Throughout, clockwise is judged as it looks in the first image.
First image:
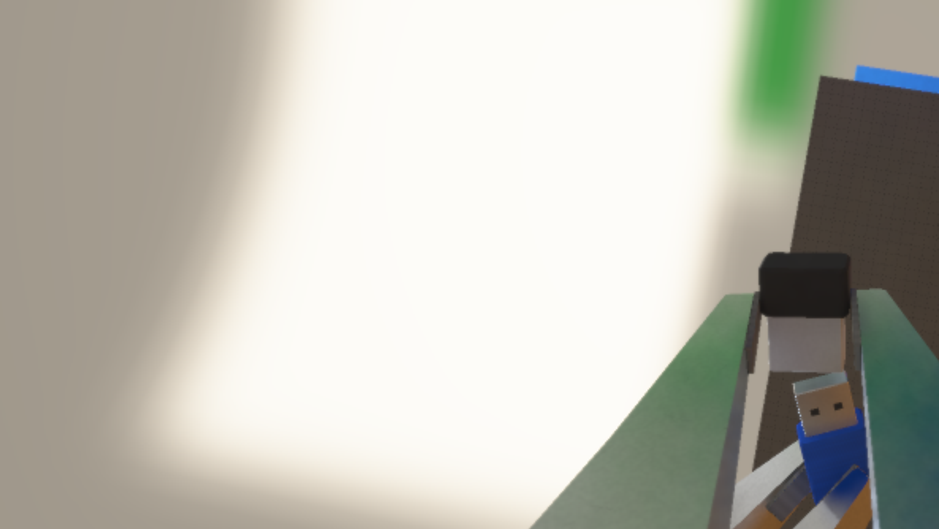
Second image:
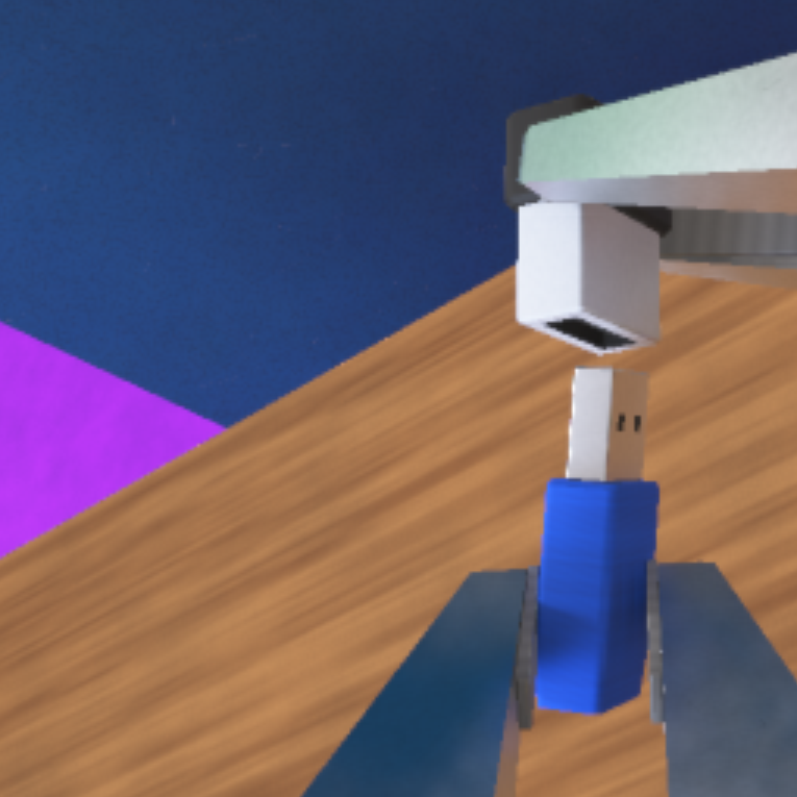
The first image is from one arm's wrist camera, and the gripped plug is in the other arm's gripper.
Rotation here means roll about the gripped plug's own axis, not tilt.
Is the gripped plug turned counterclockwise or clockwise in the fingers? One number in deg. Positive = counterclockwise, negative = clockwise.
-19
